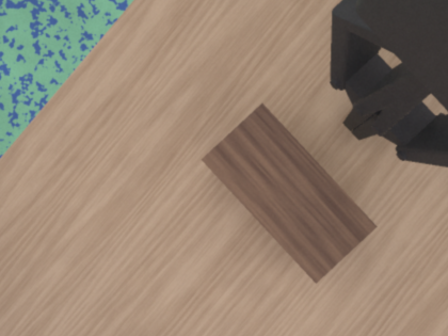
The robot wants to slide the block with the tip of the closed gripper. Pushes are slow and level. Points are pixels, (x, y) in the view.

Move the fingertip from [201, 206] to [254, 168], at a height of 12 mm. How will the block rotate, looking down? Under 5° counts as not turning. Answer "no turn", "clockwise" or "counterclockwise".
clockwise
